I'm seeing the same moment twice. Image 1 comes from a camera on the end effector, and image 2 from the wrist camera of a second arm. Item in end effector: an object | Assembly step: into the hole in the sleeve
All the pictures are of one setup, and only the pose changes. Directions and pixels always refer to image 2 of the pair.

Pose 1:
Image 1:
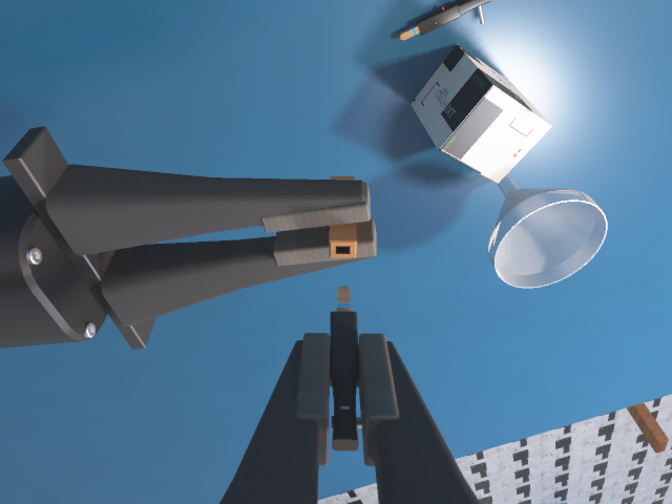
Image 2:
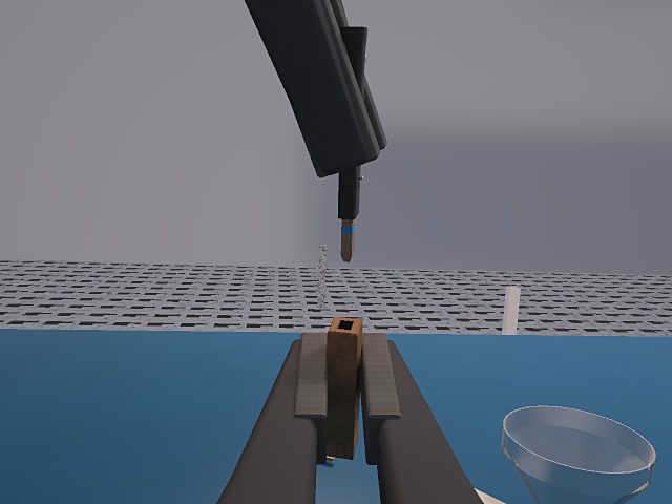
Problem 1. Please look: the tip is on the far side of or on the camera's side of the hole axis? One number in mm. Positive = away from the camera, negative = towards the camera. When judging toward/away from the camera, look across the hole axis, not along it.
0
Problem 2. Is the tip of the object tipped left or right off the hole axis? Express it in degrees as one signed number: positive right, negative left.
0
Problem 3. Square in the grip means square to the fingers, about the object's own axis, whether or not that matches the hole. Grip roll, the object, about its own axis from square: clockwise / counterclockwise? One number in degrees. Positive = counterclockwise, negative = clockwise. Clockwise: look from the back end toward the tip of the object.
0
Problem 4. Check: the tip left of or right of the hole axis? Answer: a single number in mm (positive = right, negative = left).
0

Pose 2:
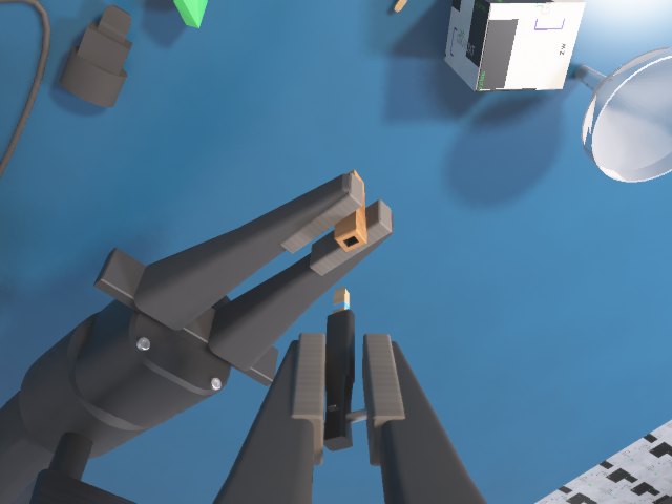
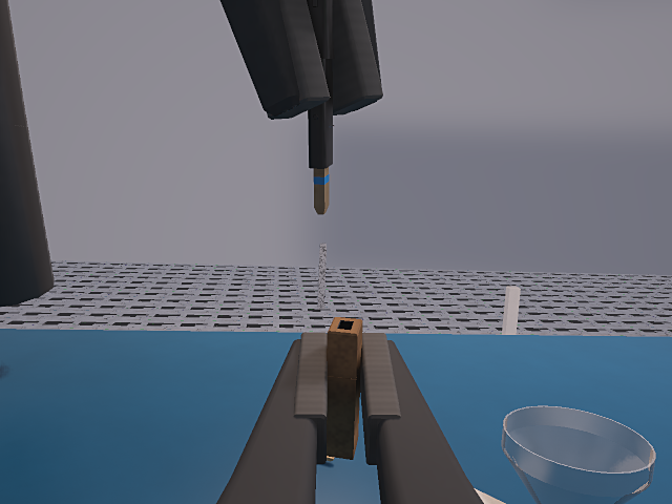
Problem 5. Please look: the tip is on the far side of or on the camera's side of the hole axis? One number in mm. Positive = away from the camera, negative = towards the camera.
1
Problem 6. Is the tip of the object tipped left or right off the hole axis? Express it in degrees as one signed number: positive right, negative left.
1
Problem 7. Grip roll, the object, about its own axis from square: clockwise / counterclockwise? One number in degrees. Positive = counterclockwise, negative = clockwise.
29
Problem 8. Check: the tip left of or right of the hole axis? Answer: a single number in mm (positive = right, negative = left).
-6

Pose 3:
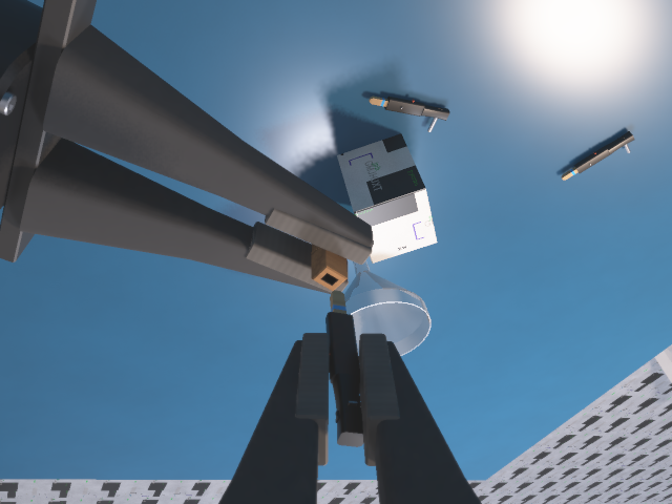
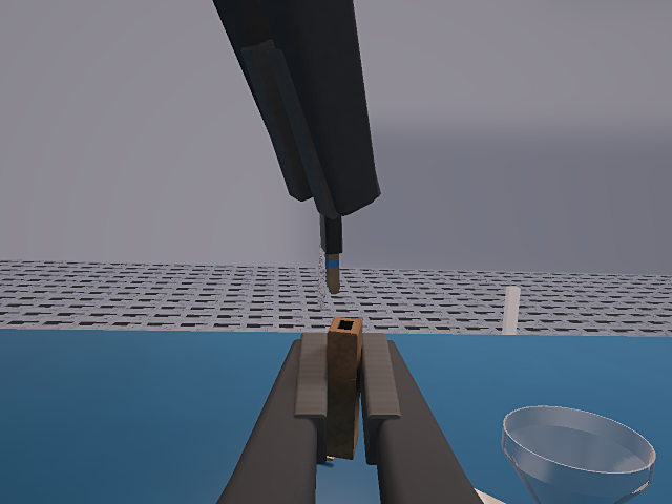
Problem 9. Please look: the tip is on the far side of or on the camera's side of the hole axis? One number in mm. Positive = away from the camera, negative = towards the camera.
0
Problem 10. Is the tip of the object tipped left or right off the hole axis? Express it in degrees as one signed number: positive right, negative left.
3
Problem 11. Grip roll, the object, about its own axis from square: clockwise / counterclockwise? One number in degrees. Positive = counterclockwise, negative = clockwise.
-15
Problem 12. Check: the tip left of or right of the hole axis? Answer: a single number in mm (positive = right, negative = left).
-3

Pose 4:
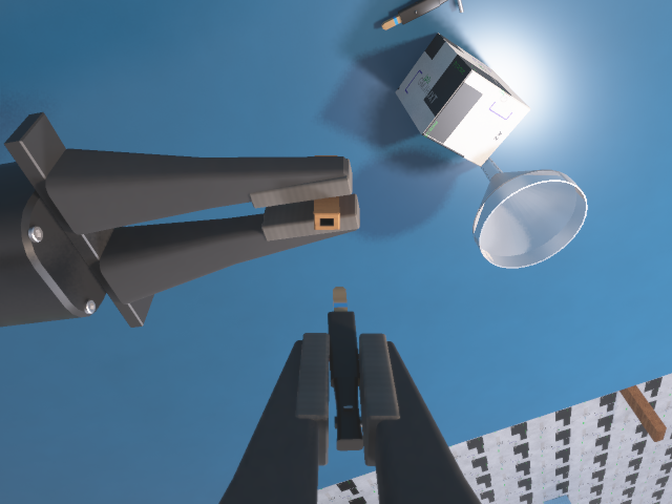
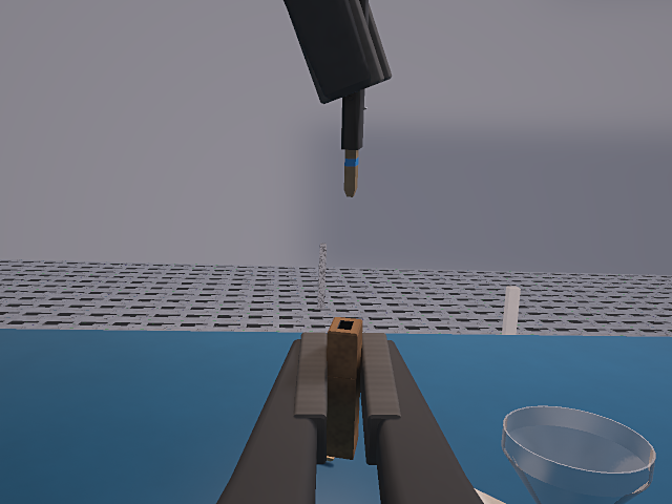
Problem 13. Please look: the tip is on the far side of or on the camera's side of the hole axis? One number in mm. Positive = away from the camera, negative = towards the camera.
3
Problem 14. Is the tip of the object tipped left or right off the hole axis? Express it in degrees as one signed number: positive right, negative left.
0
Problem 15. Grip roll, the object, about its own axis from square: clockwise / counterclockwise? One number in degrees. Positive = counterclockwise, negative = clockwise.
0
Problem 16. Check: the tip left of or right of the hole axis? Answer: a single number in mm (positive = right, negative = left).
0
